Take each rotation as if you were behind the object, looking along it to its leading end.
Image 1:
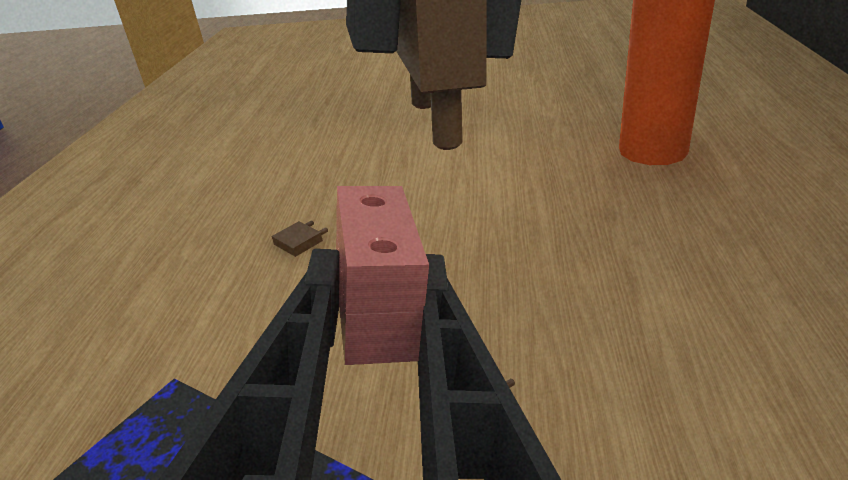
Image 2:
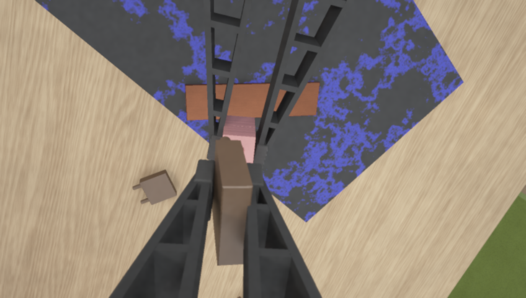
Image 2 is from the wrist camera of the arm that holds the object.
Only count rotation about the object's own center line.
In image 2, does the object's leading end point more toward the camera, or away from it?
away

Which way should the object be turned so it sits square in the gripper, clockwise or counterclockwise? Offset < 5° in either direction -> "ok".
ok
